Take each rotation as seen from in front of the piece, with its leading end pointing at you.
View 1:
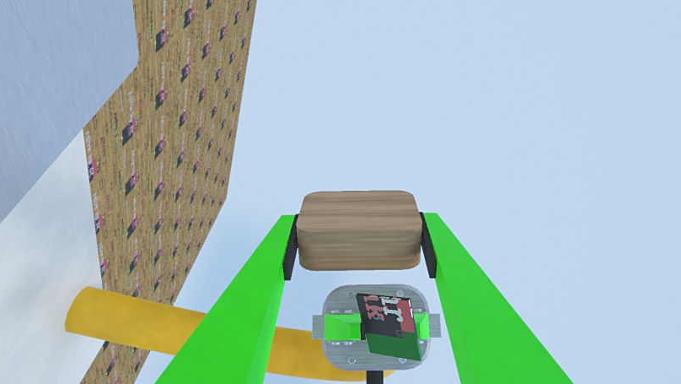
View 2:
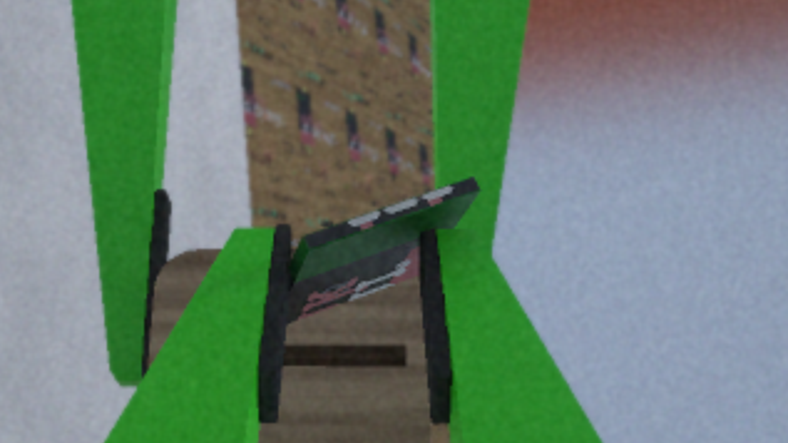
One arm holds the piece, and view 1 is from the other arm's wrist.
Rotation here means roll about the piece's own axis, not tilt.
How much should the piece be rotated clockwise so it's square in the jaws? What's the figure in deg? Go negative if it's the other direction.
-24.4

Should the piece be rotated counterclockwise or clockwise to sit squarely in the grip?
Counterclockwise
